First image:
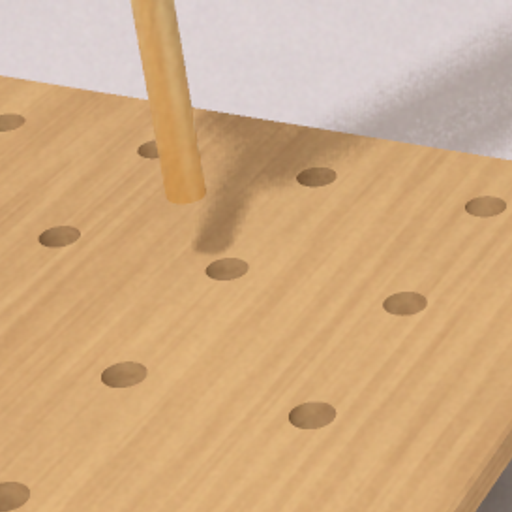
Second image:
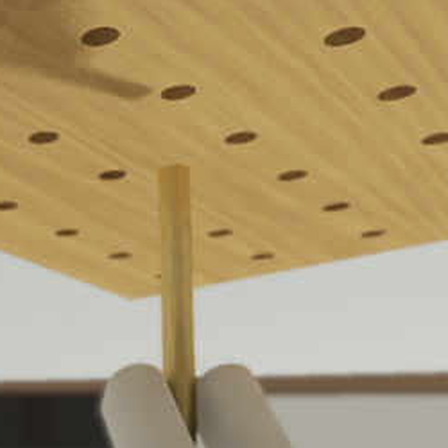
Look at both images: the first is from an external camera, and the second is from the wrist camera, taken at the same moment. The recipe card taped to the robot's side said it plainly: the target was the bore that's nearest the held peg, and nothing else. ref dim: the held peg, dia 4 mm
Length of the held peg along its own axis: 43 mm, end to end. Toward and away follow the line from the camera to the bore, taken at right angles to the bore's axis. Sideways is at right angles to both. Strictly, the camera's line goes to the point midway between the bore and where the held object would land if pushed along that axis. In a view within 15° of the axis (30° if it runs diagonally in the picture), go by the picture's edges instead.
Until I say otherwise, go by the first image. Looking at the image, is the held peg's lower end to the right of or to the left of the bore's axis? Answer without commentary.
left

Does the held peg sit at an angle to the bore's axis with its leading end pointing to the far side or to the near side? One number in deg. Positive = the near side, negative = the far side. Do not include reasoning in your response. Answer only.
+1

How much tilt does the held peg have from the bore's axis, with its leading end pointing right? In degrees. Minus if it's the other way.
+1

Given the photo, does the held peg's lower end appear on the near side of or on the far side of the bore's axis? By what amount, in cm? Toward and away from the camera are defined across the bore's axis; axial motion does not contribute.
0.06 cm to the near side

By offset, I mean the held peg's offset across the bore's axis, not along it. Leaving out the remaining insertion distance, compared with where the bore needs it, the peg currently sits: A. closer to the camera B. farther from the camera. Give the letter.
A
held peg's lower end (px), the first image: [186, 194]
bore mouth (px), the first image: [227, 269]
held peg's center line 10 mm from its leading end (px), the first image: [170, 102]
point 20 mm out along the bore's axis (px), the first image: [199, 91]
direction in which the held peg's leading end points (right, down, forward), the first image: [0.05, 0.79, 0.61]
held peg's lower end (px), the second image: [173, 169]
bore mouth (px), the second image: [177, 92]
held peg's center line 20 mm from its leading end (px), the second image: [177, 315]
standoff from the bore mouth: 0.95 cm
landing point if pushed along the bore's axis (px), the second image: [170, 102]
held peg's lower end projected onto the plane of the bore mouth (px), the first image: [199, 276]
